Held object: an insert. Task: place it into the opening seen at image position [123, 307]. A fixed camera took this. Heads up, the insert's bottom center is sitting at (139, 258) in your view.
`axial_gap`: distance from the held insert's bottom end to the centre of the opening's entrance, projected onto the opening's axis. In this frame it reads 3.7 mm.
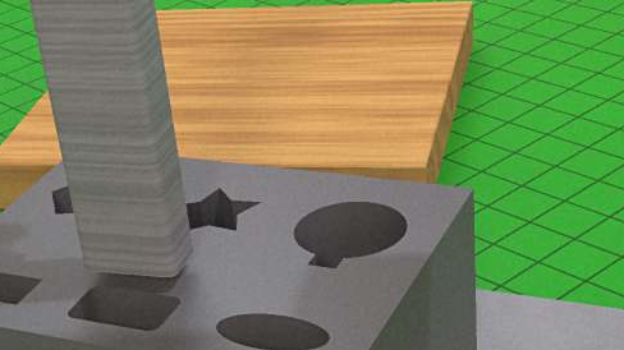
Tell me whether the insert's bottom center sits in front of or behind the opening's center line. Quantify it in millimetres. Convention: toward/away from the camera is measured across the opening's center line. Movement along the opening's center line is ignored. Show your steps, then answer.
Bottom at (139, 258), opening at (123, 307)
Gap along the axis ≈ 3.7 mm
Pushed straight in, it lands at (141, 273)
Its miss has a component of 30.1 px away from the viewer
Scale that way ≈ 2.4 px/mm
Offset = 30.1 / 2.4 = 12.5 mm
So: behind, 12.5 mm

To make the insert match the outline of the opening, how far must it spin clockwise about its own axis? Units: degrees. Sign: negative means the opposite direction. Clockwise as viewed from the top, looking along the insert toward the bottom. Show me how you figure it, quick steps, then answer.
Across its bottom, its midline runs from (93, 255) to (185, 262)
Matched to the opening, that would run from (96, 252) to (183, 265)
So it's rolled about 6° anticlockwise
So: +6

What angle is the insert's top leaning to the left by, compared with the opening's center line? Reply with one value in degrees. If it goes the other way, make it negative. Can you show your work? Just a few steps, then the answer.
Bottom at (139, 258)
50 mm back along its center line: (99, 39)
If it were straight, that would be at (99, 39)
The difference has a component of 0.0 px to the left
At about 5.13 px/mm, that's 0.0 / 5.13 = 0.0 mm
Its top leans asin(0.0 / 50) = 0° that way
So: 0

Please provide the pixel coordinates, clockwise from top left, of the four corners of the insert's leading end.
(105, 240), (196, 247), (174, 278), (81, 270)

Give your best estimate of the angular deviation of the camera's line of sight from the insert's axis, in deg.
60°

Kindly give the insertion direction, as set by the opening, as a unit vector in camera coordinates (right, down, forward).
[0.13, 0.82, 0.55]

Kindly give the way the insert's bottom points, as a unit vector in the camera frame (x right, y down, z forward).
[0.13, 0.82, 0.55]
